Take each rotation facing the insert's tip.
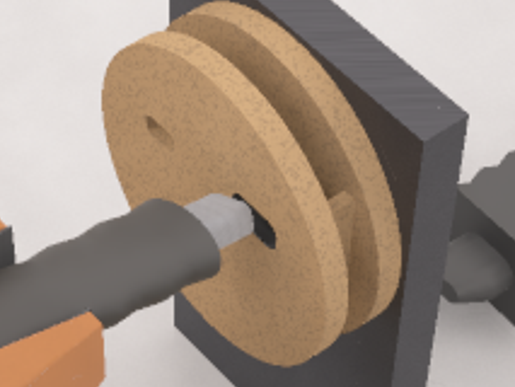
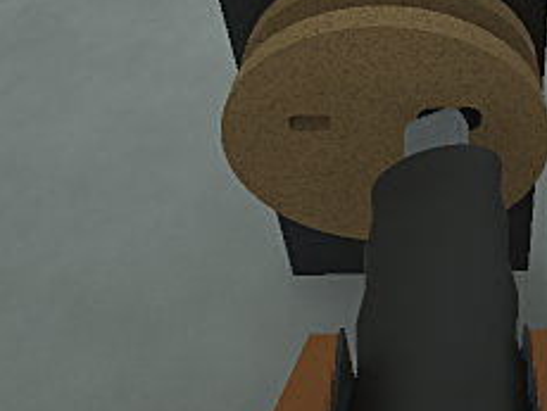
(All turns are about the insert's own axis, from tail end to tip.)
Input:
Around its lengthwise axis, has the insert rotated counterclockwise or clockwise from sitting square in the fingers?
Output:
clockwise
